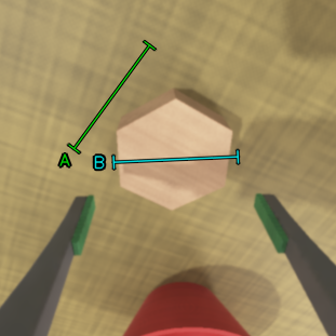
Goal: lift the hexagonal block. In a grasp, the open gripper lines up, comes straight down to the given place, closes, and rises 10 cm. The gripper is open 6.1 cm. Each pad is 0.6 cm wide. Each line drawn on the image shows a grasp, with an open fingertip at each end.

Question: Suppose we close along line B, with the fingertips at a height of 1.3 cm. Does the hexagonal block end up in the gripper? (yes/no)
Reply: yes
